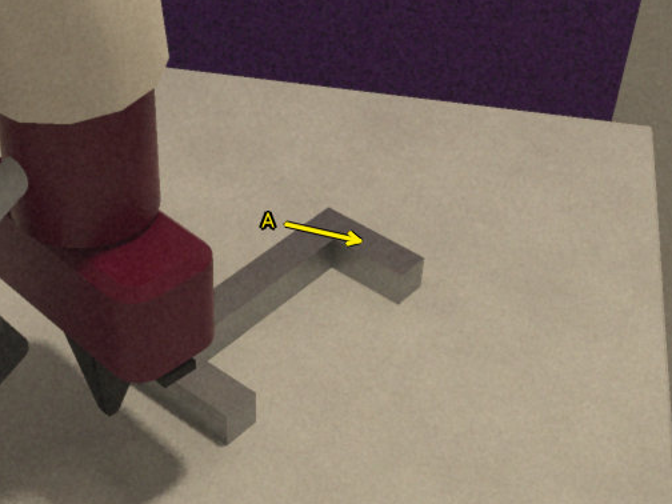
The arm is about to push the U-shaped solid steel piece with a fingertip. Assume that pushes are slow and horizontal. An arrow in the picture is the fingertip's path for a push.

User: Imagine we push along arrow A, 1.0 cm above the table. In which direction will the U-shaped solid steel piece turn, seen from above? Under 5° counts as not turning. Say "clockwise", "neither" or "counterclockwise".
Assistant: clockwise
